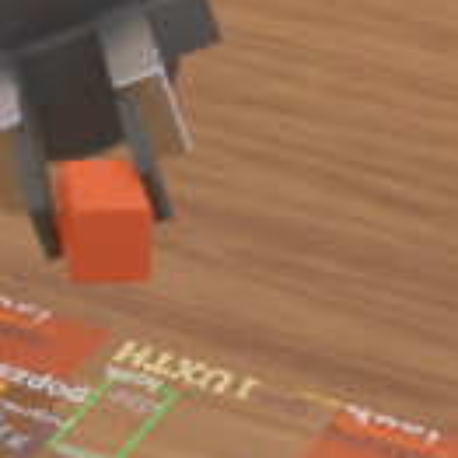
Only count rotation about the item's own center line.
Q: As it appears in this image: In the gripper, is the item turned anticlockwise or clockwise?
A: Clockwise

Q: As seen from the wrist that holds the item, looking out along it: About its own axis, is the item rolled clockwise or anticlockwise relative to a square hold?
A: Anticlockwise
